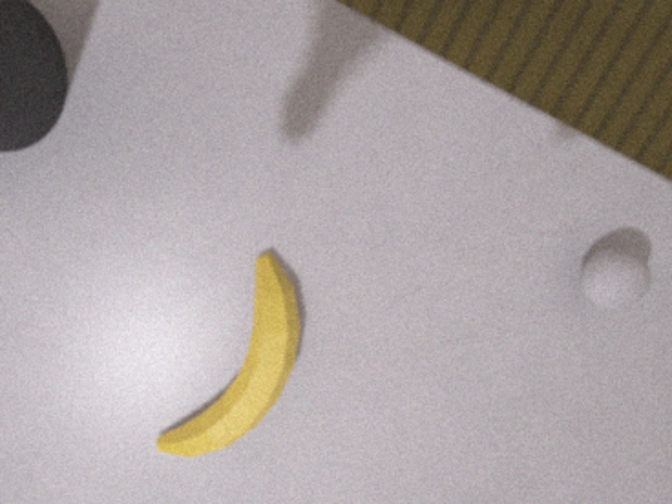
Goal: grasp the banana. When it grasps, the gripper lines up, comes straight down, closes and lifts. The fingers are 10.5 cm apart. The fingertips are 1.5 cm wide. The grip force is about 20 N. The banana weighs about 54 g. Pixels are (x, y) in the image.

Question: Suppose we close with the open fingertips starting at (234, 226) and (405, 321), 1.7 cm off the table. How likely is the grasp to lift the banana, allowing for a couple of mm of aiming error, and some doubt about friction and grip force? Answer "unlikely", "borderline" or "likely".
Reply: unlikely
